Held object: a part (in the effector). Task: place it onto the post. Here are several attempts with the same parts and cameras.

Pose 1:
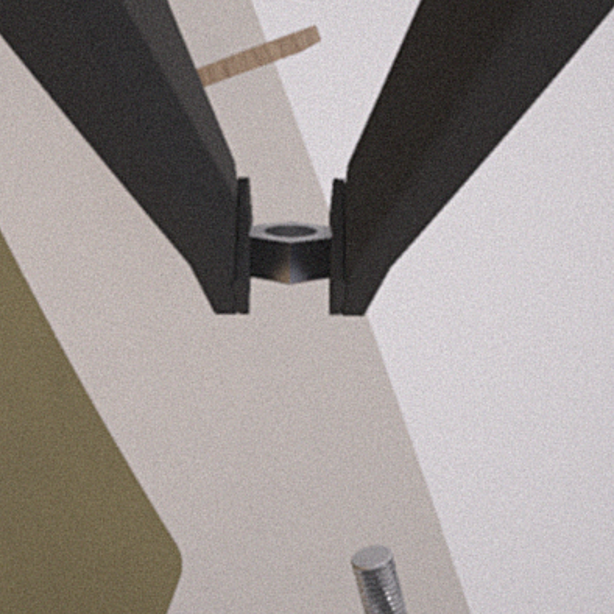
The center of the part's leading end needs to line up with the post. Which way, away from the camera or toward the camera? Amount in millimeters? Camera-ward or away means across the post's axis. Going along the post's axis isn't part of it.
1.0 mm away
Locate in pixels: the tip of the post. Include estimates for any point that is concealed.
[371, 555]
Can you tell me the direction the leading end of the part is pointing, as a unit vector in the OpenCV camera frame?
[-0.01, 0.97, 0.24]
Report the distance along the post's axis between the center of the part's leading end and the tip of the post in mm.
55.2 mm

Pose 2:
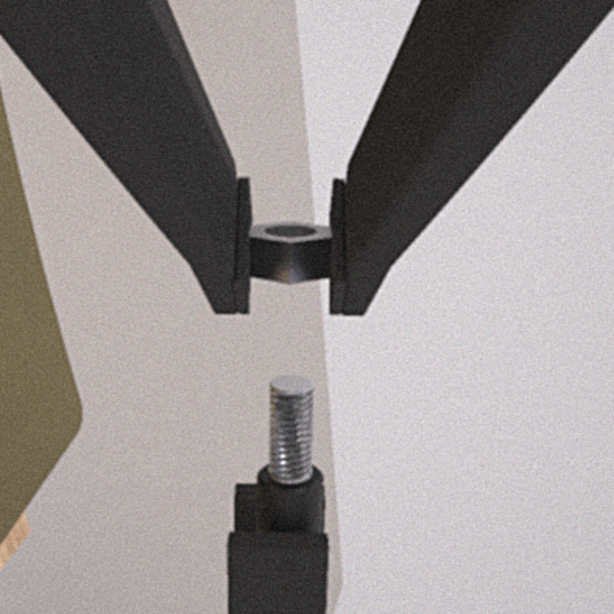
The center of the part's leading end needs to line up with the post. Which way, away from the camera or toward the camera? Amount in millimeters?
3.1 mm away
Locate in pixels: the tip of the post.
[291, 382]
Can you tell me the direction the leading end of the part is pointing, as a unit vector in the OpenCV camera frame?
[-0.01, 0.97, 0.24]
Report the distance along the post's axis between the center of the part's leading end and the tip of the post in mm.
20.8 mm

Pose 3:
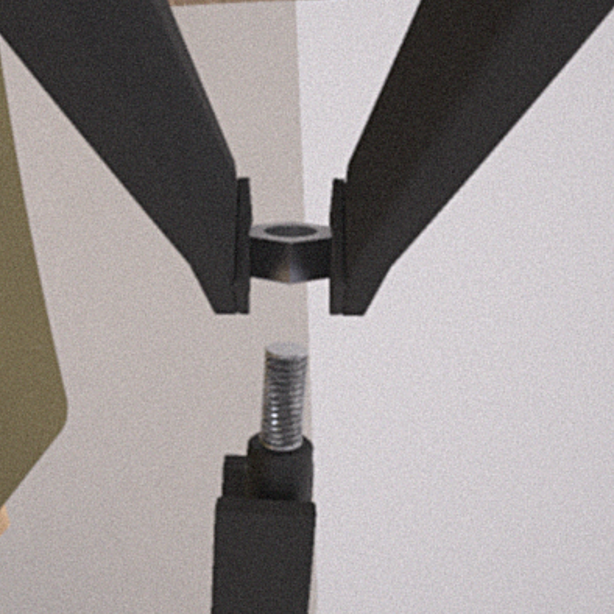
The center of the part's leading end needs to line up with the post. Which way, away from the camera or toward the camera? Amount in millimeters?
7.0 mm away
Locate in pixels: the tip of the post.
[286, 348]
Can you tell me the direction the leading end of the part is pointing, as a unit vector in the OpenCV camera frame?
[-0.01, 0.97, 0.24]
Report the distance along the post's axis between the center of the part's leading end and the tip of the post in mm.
15.7 mm

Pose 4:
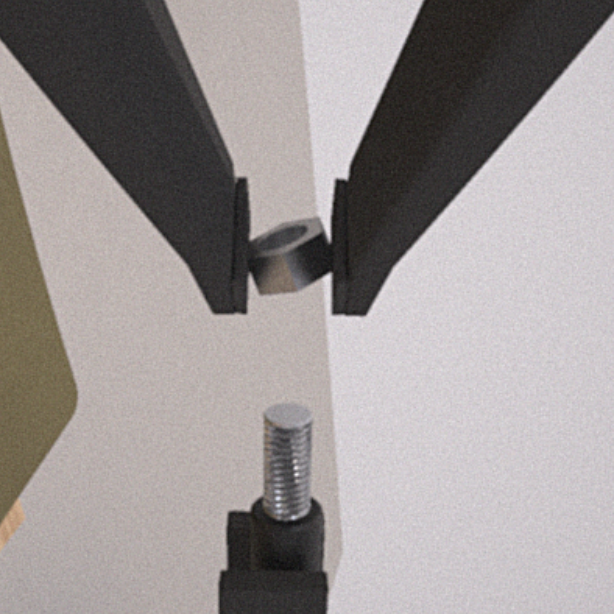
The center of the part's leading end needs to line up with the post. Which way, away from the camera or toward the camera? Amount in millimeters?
11.1 mm toward
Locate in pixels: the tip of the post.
[288, 413]
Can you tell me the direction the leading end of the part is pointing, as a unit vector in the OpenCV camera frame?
[0.36, 0.88, 0.31]
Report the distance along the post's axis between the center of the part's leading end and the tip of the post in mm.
19.3 mm

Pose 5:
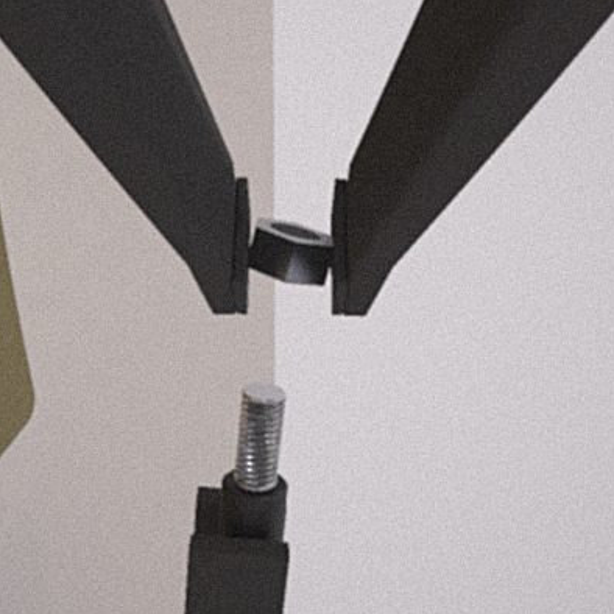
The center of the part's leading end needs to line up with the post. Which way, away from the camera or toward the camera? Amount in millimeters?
3.3 mm away
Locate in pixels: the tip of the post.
[264, 391]
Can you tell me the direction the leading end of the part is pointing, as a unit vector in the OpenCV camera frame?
[-0.25, 0.94, 0.21]
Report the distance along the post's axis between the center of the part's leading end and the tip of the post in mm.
22.8 mm
